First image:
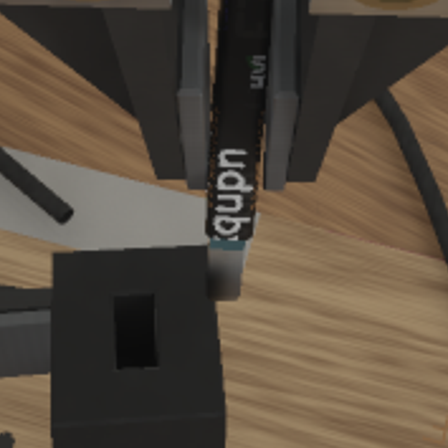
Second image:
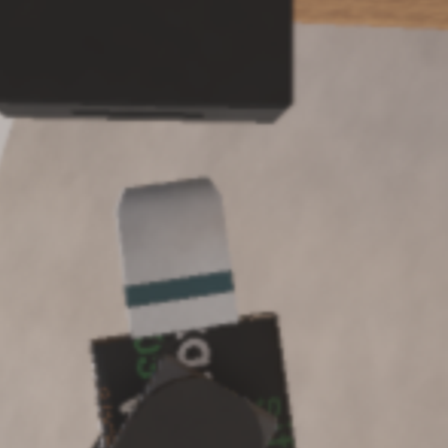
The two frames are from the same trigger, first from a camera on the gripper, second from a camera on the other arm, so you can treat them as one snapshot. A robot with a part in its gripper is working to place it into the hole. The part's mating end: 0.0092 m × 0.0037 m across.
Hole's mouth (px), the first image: (135, 328)
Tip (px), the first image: (222, 278)
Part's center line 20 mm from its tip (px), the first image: (234, 134)
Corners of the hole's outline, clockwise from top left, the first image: (113, 293), (154, 291), (158, 364), (115, 366)
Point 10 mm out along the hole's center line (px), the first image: (133, 272)
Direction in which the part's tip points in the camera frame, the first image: [-0.10, 0.81, 0.58]
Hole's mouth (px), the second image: (138, 114)
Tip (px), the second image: (164, 182)
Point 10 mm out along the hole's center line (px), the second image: (134, 237)
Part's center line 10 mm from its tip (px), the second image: (179, 296)
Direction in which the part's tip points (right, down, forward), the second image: [-0.14, -0.98, 0.15]
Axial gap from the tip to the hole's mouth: 5.3 mm
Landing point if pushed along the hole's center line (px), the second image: (166, 122)
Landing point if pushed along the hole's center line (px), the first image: (221, 307)

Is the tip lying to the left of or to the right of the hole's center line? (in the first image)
Right

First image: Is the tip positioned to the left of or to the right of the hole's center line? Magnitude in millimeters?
9.8 mm right

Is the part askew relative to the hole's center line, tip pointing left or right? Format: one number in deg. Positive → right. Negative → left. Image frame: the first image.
-2.0

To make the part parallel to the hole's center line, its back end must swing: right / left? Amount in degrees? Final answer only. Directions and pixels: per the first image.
2.0 degrees left

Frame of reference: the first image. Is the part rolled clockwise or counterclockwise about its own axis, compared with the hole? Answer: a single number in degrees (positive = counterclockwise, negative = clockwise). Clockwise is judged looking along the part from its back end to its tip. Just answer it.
-6.1

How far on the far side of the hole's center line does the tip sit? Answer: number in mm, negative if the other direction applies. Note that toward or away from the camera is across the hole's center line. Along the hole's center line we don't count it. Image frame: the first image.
2.9

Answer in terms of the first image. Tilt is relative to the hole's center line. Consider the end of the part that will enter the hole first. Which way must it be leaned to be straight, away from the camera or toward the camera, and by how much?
Away from the camera, 9.1°

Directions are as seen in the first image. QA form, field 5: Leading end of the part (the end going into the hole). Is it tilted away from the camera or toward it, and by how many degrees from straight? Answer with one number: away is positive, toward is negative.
-9.1°

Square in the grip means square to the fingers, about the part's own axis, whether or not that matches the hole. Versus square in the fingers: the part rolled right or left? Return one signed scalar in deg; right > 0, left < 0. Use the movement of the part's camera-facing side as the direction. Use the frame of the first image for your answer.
0.2

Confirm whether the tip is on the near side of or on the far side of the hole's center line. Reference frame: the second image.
Far side

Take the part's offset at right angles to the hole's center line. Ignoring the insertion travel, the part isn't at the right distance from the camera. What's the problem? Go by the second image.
It's too far from the camera.

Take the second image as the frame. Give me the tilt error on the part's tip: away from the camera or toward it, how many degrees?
Toward the camera, 2.5°

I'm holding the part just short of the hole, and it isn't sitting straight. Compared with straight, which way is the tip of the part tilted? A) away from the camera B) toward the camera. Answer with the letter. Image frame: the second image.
B
